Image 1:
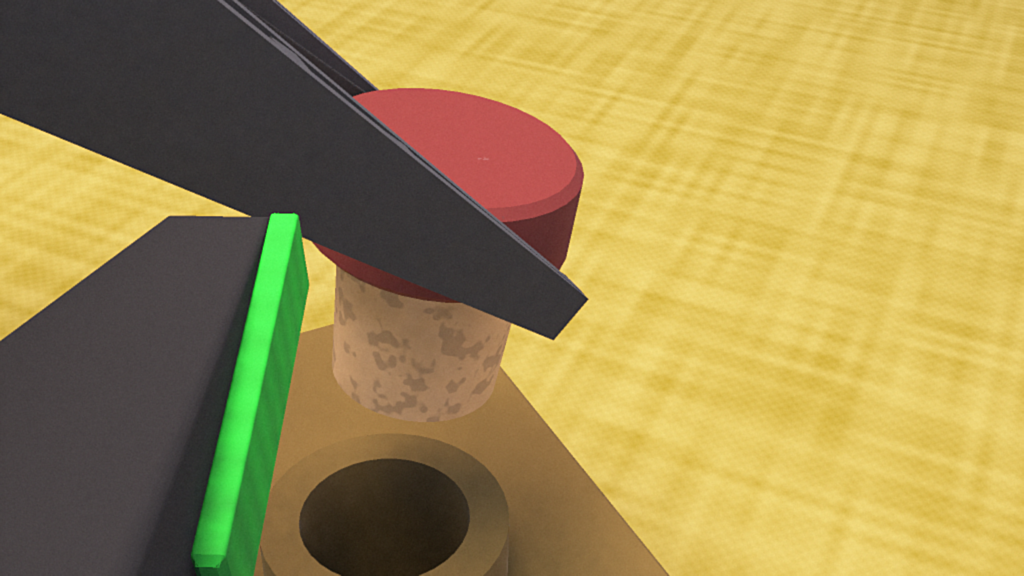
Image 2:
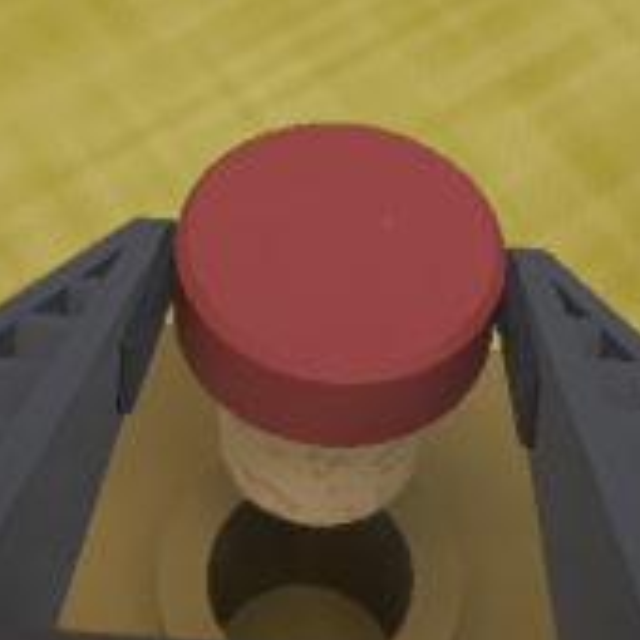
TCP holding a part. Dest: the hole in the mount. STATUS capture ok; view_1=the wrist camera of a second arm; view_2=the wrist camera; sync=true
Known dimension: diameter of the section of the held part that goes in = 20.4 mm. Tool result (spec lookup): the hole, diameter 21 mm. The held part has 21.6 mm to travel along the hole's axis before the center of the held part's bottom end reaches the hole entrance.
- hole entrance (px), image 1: (384, 517)
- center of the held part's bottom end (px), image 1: (414, 369)
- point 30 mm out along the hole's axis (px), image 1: (375, 322)
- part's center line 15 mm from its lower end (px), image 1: (431, 259)
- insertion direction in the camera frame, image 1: [-0.02, 0.82, 0.58]
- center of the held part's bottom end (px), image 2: (319, 436)
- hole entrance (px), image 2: (310, 575)
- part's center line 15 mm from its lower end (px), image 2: (330, 338)
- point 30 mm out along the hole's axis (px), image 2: (320, 440)
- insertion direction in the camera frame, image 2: [-0.04, 0.67, 0.74]
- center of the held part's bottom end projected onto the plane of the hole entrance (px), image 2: (312, 532)
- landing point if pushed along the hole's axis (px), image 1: (417, 504)

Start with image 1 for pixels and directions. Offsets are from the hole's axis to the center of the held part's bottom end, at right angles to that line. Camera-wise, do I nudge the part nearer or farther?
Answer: nearer

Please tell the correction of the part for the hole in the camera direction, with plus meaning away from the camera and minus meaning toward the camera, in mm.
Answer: -2 mm

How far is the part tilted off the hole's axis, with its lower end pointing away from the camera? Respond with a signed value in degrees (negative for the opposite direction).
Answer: -2

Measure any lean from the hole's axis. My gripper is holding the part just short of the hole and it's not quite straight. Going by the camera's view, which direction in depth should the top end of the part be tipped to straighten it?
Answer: Toward the camera

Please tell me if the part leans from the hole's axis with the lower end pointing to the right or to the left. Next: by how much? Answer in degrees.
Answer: 8 degrees left

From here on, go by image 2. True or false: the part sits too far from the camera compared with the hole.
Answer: True

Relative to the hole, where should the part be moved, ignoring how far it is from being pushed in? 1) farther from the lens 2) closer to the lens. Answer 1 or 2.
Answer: 2
